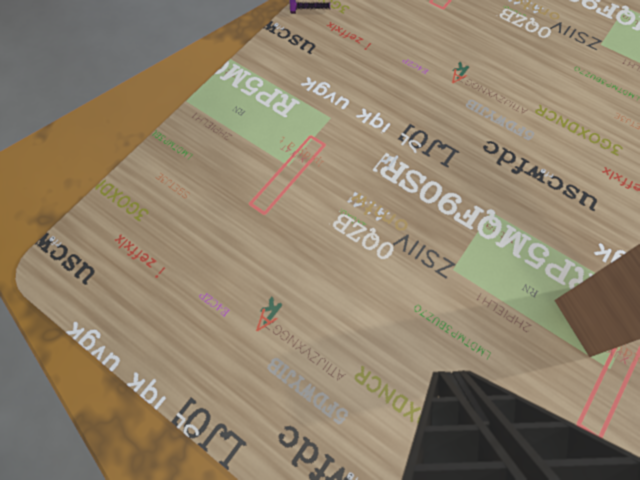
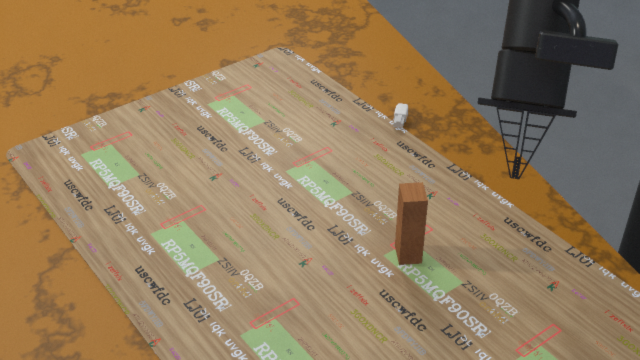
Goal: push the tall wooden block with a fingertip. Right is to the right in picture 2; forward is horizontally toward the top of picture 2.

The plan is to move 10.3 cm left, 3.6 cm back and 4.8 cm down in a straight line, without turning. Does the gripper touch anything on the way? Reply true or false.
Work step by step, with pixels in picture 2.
Path of the gripper's tip: (514, 178) to (406, 242)
Height above the table: 8.8 cm to 4.0 cm
After 8.6 cm, a finger hits the tall wooden block at (424, 191).
Answer: true
